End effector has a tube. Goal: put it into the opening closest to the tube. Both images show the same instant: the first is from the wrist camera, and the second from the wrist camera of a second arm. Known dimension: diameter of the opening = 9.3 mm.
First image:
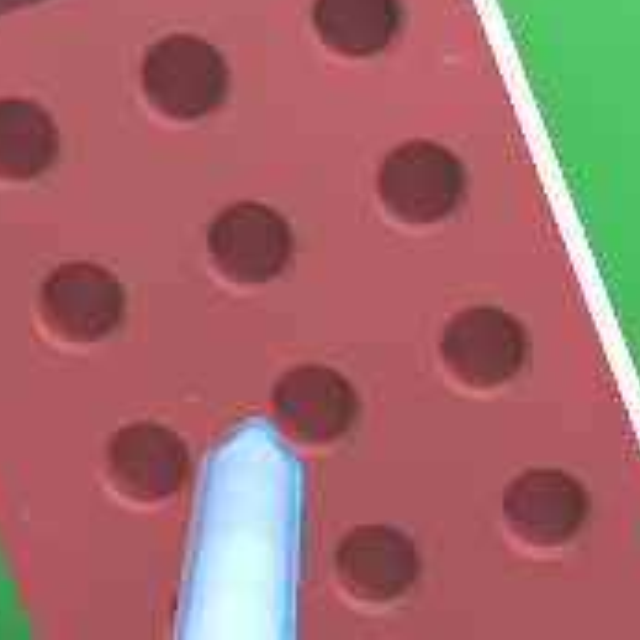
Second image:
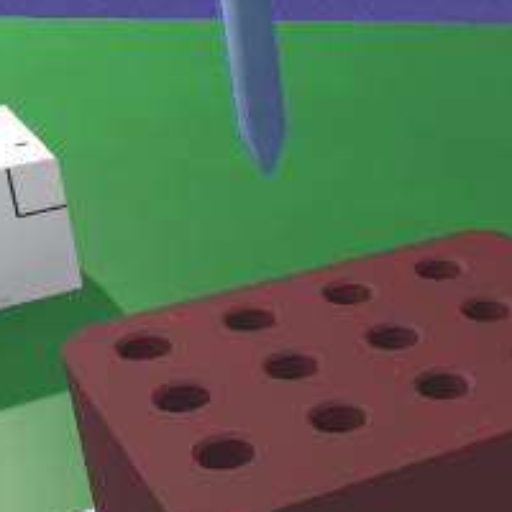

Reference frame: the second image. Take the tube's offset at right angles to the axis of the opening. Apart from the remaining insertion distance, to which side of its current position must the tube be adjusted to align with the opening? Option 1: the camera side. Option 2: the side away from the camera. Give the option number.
1

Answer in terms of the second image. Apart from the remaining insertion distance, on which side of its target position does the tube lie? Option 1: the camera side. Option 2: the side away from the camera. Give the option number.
2

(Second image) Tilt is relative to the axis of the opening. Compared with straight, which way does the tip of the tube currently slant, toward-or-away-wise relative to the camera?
Away from the camera

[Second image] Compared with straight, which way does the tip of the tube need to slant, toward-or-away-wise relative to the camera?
Toward the camera
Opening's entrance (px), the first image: (247, 249)
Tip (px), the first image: (255, 428)
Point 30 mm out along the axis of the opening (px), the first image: (243, 388)
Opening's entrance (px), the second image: (293, 363)
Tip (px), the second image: (267, 172)
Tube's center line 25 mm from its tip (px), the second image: (249, 33)
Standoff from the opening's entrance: 37.8 mm
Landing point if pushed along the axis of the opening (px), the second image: (289, 360)
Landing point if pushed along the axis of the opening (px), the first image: (259, 244)
